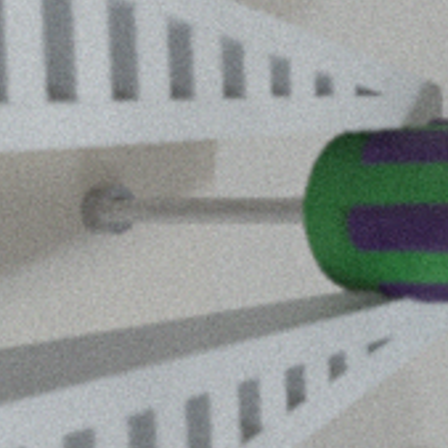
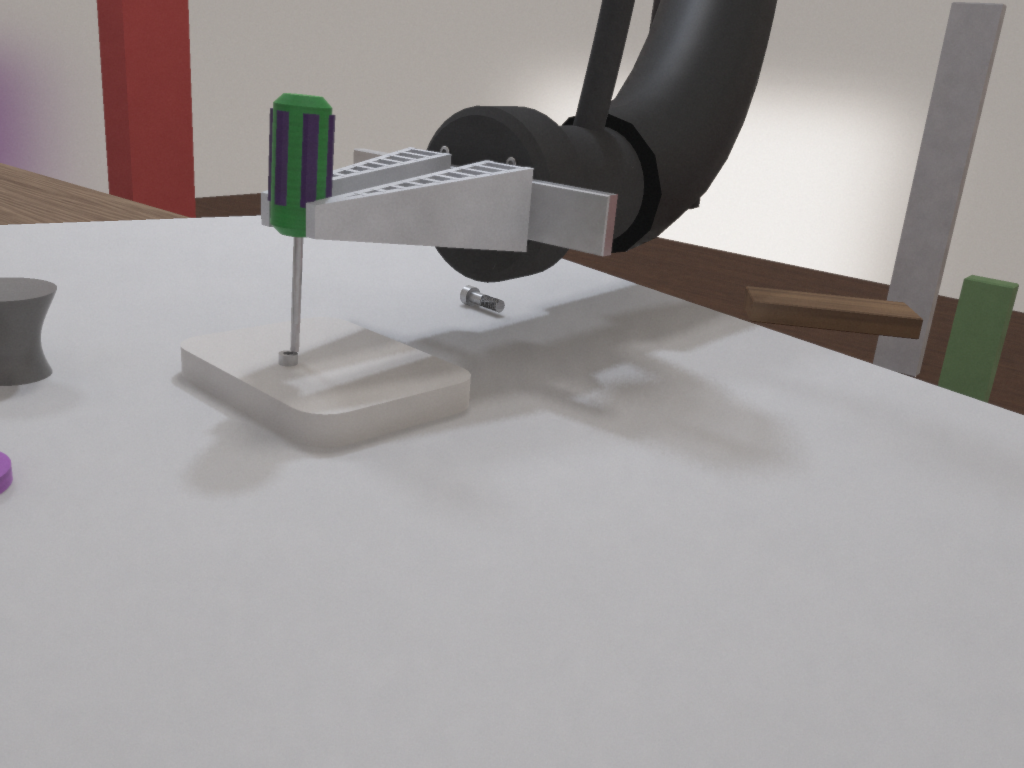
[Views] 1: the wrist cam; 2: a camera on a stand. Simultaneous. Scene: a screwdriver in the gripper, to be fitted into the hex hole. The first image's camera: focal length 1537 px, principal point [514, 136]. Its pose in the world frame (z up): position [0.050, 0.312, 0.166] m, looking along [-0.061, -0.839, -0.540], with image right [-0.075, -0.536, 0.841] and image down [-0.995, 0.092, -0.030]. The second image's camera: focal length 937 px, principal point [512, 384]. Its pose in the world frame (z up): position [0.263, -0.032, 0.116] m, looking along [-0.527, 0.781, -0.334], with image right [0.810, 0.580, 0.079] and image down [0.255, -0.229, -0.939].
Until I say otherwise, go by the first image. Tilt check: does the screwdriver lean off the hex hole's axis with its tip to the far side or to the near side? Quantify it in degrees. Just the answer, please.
far side, 2 degrees
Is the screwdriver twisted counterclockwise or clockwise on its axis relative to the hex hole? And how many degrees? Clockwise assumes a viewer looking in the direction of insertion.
Unclear from this view: probably between 0 degrees and 29 degrees counterclockwise. A closer look or another angle would help.
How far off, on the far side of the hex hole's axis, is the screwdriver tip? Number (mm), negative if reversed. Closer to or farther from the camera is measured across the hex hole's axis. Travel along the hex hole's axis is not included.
-2.7
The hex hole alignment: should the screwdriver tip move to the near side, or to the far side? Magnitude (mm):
far side, 2.7 mm
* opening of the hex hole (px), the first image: [118, 209]
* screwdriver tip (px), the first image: [104, 210]
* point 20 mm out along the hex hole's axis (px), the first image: [233, 209]
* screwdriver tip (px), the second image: [294, 351]
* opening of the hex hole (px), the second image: [288, 353]
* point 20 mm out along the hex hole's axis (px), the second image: [288, 295]
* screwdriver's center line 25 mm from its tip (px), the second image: [297, 278]
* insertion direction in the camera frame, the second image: [-0.08, 0.94, 0.33]
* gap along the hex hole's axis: 0.2 mm
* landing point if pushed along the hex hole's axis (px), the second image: [294, 351]
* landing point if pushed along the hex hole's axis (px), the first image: [103, 210]
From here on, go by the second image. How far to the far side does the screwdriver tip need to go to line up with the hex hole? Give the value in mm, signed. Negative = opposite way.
-1.6
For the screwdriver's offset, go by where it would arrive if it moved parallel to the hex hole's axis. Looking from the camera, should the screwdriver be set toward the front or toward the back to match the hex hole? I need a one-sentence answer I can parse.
It should be set toward the front.
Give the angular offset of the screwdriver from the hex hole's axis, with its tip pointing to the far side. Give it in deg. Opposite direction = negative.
-1
